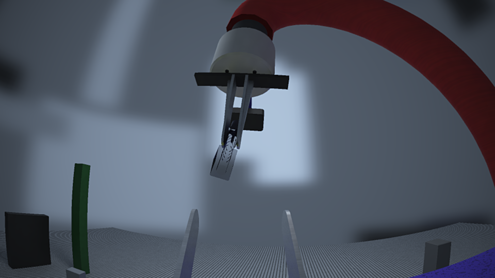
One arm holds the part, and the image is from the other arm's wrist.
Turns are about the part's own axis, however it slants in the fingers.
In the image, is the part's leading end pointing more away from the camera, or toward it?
Toward
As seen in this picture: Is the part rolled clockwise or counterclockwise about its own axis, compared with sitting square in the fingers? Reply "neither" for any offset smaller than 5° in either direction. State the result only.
Clockwise
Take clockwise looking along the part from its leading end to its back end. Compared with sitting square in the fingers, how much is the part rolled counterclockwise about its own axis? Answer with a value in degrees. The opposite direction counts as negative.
-15
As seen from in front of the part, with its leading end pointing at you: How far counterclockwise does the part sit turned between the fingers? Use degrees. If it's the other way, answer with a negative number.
-15
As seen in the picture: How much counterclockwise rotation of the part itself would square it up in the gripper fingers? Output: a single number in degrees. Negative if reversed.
15
